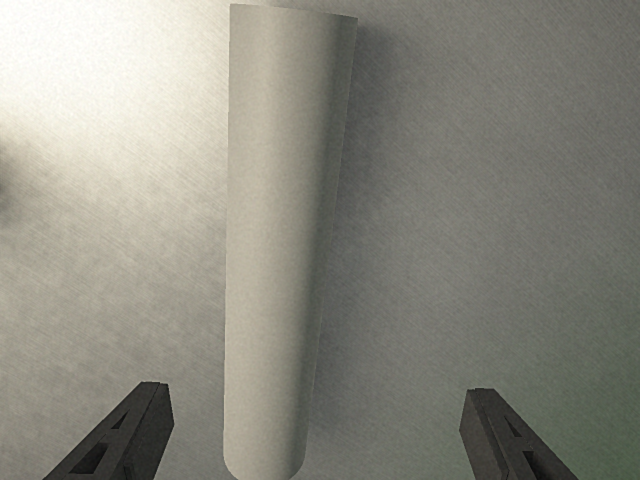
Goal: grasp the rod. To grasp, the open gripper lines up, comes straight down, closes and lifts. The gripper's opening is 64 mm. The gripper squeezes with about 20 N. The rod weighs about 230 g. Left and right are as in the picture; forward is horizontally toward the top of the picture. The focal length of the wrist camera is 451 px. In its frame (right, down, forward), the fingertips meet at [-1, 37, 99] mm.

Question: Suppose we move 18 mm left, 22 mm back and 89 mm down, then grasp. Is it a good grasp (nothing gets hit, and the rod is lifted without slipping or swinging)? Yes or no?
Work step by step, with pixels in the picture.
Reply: Open fingertips: [201, 285] and [353, 288]
Their height above the table: 18 mm
Way in: clear.
The fingers overlap it by 23 mm from their tips.
Width at the pads: 41 mm
Once gripped, the pads press on it about 5° from head-on.
Weight: about 230 g
Center of mass: [276, 279], 5 mm horizontally from the middle of where it's gripped
The pads can hold that.
Answer: Yes
